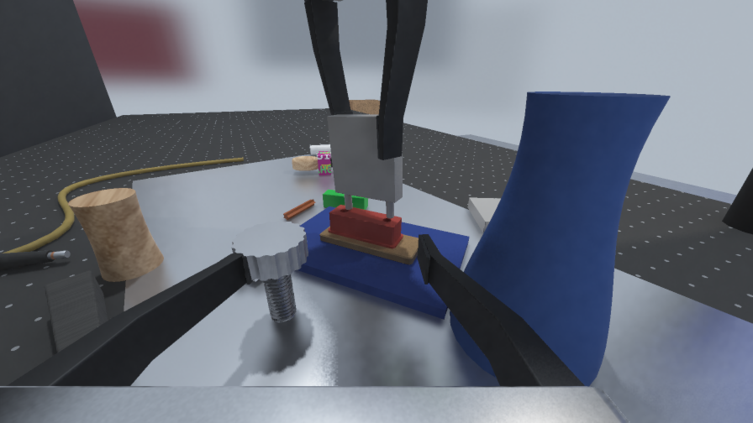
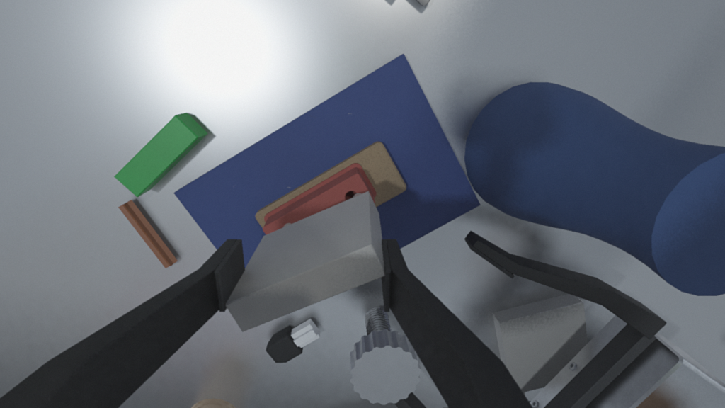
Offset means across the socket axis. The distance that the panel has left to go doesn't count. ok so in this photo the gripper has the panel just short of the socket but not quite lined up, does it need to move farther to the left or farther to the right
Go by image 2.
farther to the left
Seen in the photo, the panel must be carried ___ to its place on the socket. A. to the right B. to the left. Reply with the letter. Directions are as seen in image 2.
B
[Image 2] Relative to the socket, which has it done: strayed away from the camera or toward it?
toward
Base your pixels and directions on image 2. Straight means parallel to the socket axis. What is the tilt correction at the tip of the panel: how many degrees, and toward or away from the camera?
2° away from the camera
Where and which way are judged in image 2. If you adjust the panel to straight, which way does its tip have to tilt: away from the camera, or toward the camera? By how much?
Away from the camera, 2 degrees
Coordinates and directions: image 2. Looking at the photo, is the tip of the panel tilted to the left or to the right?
To the right.
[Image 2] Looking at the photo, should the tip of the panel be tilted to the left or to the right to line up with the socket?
To the left.
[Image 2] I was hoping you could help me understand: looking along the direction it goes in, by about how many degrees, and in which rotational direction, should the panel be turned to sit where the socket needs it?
6° counterclockwise
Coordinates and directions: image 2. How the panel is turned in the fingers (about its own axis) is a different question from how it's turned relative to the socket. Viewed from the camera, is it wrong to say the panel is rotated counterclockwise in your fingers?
No
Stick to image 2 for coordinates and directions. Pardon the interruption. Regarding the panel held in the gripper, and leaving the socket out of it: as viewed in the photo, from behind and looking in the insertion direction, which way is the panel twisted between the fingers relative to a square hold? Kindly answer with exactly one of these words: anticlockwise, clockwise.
anticlockwise
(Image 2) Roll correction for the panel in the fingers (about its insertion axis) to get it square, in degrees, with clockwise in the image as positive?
24°
